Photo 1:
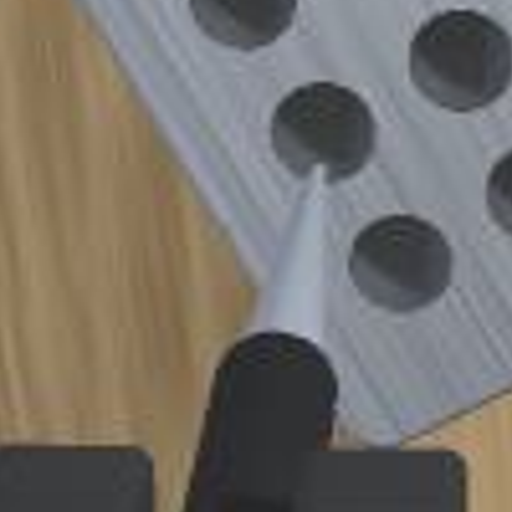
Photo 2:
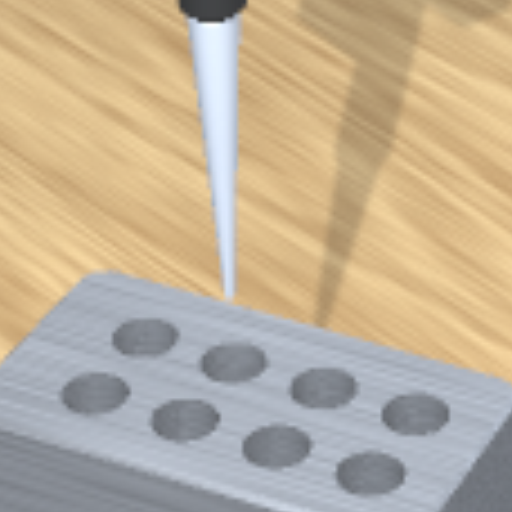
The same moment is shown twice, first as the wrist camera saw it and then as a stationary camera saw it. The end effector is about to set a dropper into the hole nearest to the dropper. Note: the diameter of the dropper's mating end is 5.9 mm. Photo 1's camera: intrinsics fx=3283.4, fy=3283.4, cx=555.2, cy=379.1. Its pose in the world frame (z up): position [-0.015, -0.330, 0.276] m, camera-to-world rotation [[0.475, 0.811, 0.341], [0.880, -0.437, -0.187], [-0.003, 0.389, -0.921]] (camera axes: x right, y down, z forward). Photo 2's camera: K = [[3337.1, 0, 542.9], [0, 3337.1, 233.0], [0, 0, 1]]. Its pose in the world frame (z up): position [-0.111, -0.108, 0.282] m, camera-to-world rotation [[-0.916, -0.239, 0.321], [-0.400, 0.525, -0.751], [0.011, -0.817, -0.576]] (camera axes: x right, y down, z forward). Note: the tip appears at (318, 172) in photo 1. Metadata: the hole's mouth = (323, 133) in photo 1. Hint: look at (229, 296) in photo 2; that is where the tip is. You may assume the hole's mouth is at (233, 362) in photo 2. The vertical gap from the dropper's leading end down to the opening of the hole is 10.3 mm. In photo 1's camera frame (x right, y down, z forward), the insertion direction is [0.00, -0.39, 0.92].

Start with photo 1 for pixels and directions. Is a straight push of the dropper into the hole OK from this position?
Yes. It's lined up and straight, so guide it straight in.
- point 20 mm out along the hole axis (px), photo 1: (303, 224)
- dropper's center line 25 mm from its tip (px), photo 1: (293, 298)
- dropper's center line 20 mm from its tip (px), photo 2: (221, 154)
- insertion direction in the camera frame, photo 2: [-0.01, 0.82, 0.58]
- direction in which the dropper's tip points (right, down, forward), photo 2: [-0.01, 0.82, 0.58]
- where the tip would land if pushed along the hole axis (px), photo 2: (233, 365)
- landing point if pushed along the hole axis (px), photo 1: (327, 126)
